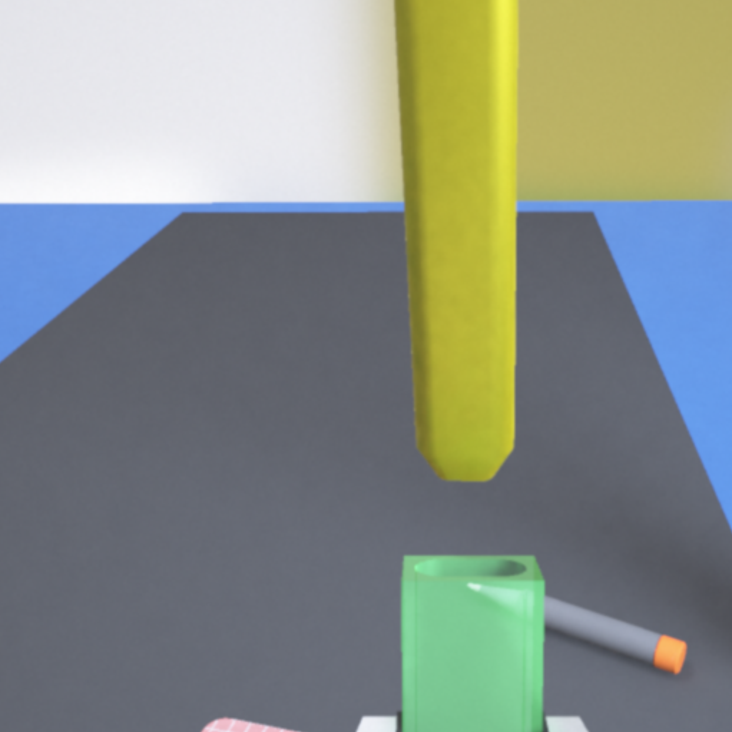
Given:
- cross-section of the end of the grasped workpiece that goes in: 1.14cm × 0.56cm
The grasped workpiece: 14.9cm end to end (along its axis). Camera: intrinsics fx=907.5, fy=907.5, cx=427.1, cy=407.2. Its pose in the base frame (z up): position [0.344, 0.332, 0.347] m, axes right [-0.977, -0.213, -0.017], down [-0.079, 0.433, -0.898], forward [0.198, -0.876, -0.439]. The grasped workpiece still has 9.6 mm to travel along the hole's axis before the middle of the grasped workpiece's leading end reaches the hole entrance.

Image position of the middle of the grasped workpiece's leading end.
x=465, y=473
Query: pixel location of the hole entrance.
x=470, y=567
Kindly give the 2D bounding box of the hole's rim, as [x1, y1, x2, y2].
[415, 559, 526, 576]
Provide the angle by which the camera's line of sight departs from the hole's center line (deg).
73
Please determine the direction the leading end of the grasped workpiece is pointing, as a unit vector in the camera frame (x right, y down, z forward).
[0.04, 0.88, 0.48]
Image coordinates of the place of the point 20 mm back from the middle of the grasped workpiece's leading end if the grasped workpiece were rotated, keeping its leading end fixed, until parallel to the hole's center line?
x=466, y=303
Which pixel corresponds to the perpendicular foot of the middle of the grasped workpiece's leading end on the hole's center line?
x=471, y=484
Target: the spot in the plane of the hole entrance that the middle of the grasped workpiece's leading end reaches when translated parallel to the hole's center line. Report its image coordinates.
x=464, y=552
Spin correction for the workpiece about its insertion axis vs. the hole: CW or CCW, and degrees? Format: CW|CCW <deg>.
CCW 6
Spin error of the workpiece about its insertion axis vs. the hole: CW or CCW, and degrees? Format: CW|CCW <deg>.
CW 6
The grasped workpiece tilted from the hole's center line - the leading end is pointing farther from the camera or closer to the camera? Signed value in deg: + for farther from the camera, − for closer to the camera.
22
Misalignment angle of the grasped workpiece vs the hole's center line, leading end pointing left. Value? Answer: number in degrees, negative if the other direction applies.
-1
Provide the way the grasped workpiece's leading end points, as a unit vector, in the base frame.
[-0.01, -0.05, -1.00]
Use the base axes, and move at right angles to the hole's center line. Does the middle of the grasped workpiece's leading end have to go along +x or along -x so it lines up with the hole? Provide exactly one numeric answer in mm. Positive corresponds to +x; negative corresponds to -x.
-2
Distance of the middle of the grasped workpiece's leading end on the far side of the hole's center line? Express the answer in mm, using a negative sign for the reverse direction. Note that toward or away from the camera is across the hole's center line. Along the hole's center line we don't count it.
6
